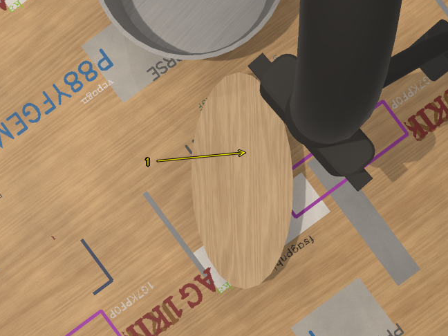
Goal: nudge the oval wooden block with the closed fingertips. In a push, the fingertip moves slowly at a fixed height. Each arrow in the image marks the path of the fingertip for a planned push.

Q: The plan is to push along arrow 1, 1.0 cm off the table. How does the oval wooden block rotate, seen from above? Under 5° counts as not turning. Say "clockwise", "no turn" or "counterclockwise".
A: clockwise

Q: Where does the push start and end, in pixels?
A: From (157, 160) to (244, 152)
